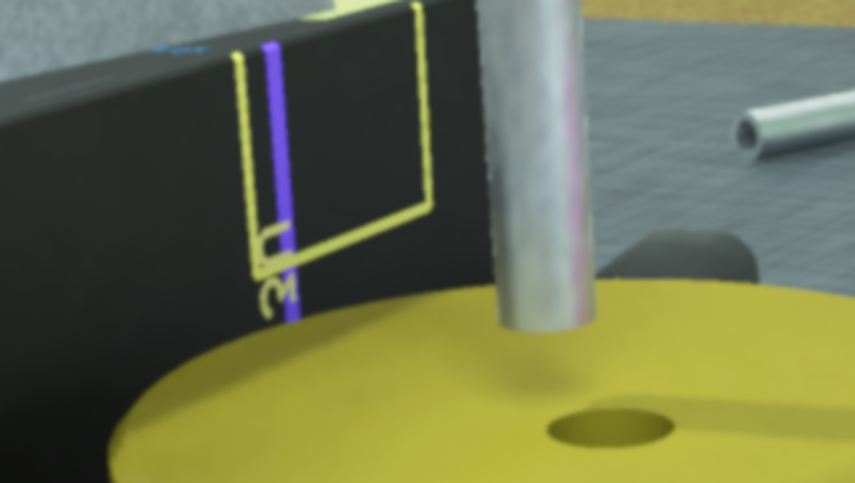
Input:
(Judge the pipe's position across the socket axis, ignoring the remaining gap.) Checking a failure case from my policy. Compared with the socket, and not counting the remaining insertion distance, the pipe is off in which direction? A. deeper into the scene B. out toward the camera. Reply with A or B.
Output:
A
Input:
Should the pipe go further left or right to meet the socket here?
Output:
right
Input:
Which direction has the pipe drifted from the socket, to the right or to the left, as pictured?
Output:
It has drifted to the left.
